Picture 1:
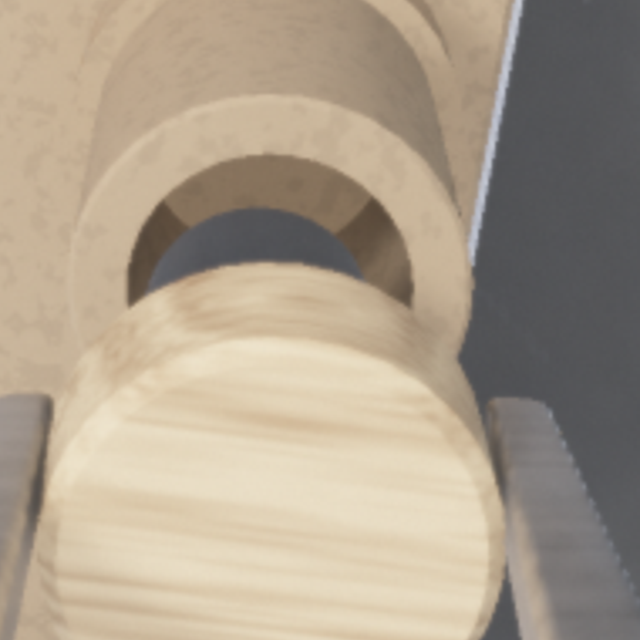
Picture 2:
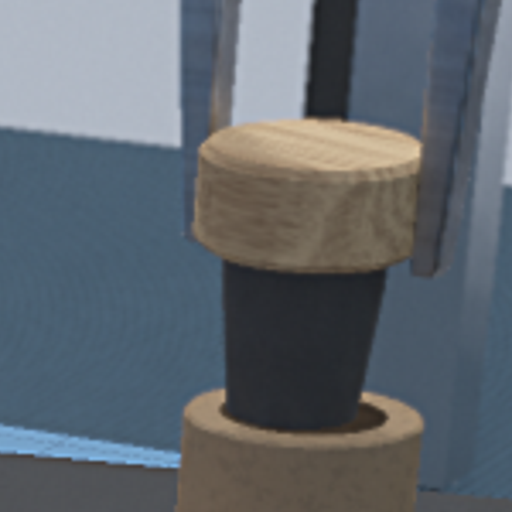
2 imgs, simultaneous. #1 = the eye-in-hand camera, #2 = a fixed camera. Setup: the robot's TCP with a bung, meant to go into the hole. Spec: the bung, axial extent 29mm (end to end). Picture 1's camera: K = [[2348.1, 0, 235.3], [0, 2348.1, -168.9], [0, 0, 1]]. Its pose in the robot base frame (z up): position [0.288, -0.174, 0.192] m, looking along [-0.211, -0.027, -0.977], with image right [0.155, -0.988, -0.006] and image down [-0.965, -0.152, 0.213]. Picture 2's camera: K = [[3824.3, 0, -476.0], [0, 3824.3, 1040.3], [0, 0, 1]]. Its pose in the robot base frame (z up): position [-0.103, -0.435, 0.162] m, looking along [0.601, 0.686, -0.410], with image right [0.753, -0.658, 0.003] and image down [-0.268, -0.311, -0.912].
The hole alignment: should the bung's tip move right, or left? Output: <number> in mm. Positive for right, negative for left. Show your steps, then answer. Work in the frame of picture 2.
Tip at [291, 410], hole at [303, 413]
Gap along the axis ≈ 0.5 mm
Pushed straight in, it lands at [291, 414]
Its miss has a component of 11.9 px left
Scale that way ≈ 9.35 px/mm
Offset = 11.9 / 9.35 = 1.3 mm
=> +1.3

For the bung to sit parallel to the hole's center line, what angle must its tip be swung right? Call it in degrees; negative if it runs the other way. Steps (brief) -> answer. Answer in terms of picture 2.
Tip at [291, 410]
20 mm back along its center line: [308, 228]
If it were straight, that would be at [307, 226]
The difference has a component of 1.0 px right
At about 9.56 px/mm, that's 1.0 / 9.56 = 0.1 mm
Its back end leans asin(0.1 / 20) = 0° that way
=> 0

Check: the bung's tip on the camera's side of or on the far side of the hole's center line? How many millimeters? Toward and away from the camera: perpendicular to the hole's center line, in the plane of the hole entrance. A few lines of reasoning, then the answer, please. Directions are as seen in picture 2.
Picture 2: tip at [291, 410], hole at [303, 413]
Picture 1: tip at [257, 310], hole at [269, 290]
Let g be the gap along the axis, d the offset away from picture 2's camera, and s the offset to the right in picture 2
s ≈ -1.3 mm
In picture 2 it looks 0.3 mm out along the axis: 0.97 g + 0.25 d = 0.3
In picture 1 it looks 1.3 mm out along the axis: 0.4 g - 0.82 d - 0.42 s = 1.3
Solving: g = 0.5 mm, d = -0.7 mm
=> camera's side, 0.7 mm

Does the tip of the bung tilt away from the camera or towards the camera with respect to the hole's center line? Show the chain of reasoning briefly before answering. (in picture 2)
Tip at [291, 410]
20 mm back along its center line: [308, 228]
If it were straight, that would be at [307, 226]
The difference has a component of 1.7 px towards the camera
At about 1.99 px/mm, that's 1.7 / 1.99 = 0.9 mm
Its back end leans asin(0.9 / 20) = 3° that way, so its tip points away from the camera
=> away
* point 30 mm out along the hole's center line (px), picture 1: [274, 529]
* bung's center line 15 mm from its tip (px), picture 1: [264, 428]
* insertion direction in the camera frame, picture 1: [0.01, -0.21, 0.98]
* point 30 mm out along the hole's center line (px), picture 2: [328, 135]
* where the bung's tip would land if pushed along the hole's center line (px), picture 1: [257, 308]

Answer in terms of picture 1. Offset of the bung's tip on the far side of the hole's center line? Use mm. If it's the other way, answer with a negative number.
+1.2

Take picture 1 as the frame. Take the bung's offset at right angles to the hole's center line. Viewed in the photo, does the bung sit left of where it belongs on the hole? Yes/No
Yes

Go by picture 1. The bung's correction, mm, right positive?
0.8 mm
